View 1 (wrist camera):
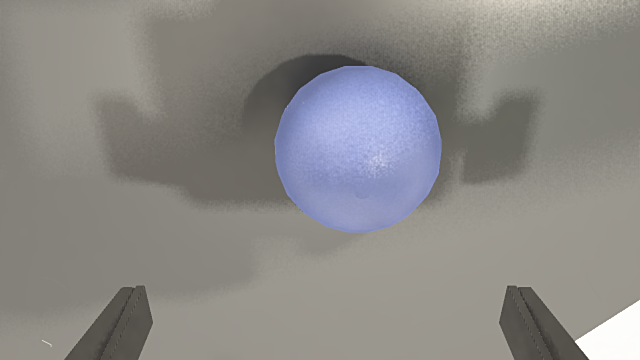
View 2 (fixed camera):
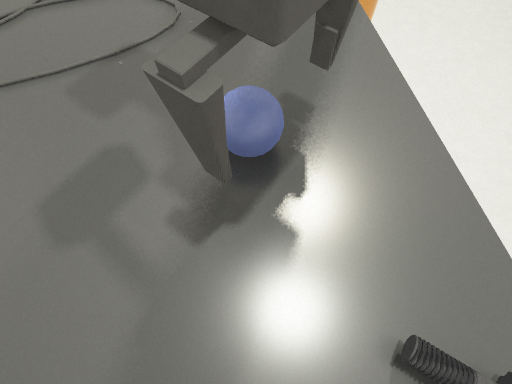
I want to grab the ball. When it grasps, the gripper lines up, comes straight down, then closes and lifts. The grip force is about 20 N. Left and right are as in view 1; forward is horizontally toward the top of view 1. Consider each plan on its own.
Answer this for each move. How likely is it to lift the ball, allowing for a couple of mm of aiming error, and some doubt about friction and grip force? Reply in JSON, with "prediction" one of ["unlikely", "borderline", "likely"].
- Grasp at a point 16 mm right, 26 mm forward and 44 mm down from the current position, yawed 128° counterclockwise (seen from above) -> {"prediction": "likely"}
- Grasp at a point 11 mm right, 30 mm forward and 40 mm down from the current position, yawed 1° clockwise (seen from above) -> {"prediction": "likely"}
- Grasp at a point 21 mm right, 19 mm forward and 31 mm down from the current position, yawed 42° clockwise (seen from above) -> {"prediction": "borderline"}
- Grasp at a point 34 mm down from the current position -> {"prediction": "unlikely"}
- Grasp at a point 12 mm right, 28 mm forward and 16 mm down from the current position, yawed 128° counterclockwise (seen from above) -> {"prediction": "unlikely"}
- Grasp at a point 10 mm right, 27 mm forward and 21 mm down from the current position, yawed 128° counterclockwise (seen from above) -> {"prediction": "unlikely"}
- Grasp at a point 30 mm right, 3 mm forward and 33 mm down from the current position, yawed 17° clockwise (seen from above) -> {"prediction": "unlikely"}
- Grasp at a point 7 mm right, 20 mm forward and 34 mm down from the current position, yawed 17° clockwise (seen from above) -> {"prediction": "likely"}
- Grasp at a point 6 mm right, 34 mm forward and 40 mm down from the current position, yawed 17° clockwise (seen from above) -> {"prediction": "likely"}
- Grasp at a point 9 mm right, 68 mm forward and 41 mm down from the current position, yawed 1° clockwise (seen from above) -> {"prediction": "unlikely"}
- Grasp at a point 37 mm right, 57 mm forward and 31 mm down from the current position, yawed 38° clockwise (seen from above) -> {"prediction": "unlikely"}
